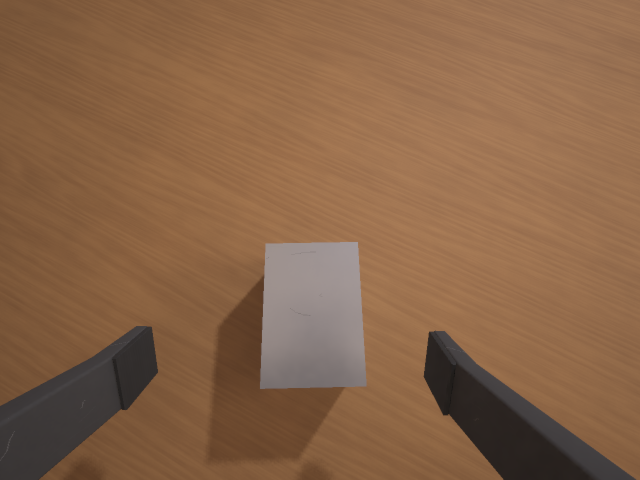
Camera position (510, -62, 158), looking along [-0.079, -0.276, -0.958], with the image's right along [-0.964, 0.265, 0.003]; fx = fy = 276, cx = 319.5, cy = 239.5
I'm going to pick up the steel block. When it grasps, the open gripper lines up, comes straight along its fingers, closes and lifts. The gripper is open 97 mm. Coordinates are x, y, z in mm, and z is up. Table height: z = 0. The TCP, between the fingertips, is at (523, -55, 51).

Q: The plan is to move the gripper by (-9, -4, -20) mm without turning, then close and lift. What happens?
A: It's held firmly, and lifts cleanly.

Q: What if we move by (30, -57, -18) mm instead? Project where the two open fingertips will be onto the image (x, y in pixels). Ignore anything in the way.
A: (99, 238) and (306, 241)

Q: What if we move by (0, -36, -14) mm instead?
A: (166, 262) and (383, 266)

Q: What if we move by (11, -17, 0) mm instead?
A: (121, 310) and (381, 315)

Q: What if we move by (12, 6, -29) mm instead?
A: (166, 365) and (381, 369)
